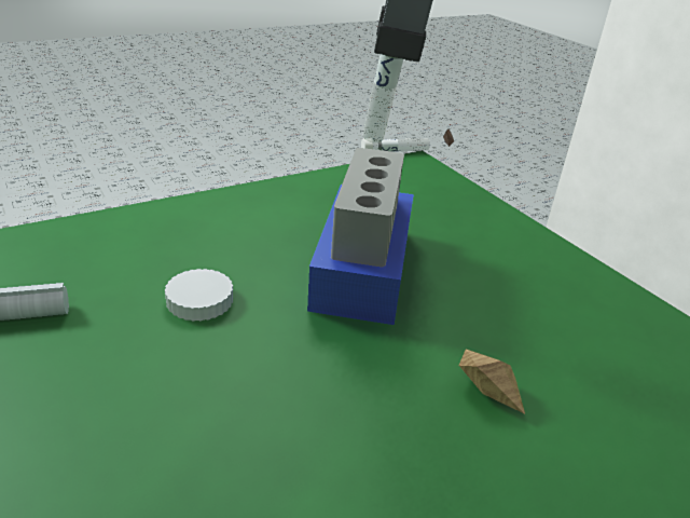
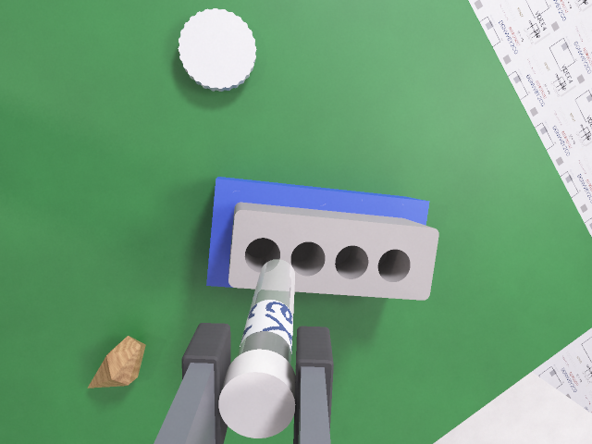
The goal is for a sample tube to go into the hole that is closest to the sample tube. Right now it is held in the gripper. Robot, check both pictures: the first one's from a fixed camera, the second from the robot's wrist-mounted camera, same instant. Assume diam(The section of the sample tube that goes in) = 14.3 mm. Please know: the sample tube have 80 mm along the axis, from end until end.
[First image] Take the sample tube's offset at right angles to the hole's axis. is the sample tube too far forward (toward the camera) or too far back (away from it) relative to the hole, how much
too far back, 2.9 mm
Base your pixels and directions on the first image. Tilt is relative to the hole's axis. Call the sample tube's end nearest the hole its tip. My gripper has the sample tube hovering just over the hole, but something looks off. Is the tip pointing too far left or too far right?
Too far left.
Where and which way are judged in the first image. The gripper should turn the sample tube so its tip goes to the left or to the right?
So the tip goes to the right.
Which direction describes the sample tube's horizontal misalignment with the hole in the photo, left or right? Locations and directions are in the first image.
Left
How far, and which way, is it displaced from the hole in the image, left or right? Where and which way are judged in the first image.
1.8 mm left
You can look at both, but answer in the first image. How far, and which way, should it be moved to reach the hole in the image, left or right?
1.8 mm right
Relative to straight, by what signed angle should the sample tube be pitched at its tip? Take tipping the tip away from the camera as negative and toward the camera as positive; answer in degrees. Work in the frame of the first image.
+9°
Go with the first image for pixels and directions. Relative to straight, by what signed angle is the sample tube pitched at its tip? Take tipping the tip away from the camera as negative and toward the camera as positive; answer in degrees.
-9°
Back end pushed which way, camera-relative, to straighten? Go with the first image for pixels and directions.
Away from the camera.
